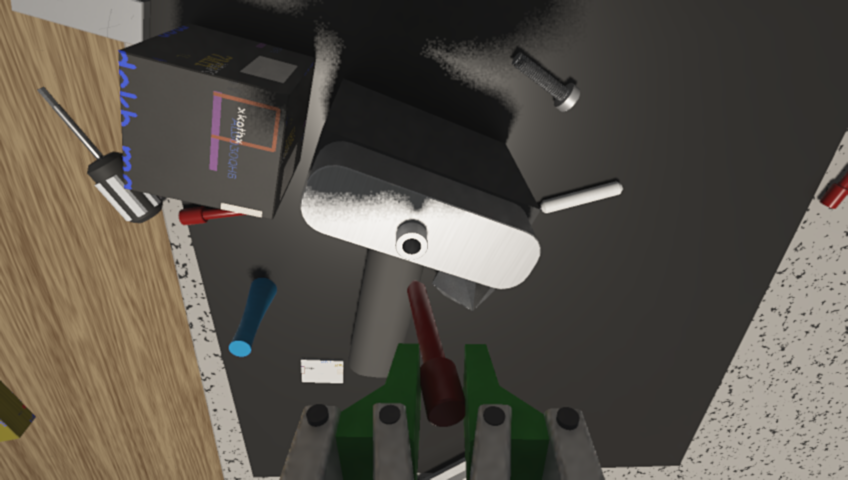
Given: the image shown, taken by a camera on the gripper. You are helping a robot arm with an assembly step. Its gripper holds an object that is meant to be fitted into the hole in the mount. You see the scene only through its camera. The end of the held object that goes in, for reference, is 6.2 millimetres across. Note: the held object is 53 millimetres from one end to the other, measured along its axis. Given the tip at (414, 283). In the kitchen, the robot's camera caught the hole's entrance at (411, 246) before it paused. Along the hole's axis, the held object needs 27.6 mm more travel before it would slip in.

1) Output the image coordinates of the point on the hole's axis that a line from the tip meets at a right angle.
(413, 290)

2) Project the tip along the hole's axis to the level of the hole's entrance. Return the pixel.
(412, 239)

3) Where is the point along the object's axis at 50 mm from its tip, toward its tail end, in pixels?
(445, 403)

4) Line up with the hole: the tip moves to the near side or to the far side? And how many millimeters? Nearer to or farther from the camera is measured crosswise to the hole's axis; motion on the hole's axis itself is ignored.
Far side, 3.1 mm

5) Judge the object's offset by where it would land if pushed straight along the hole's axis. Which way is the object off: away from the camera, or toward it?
toward

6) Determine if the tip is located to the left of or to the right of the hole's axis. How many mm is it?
Right, 0.5 mm

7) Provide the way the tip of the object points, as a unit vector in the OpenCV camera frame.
[-0.18, -0.51, 0.84]
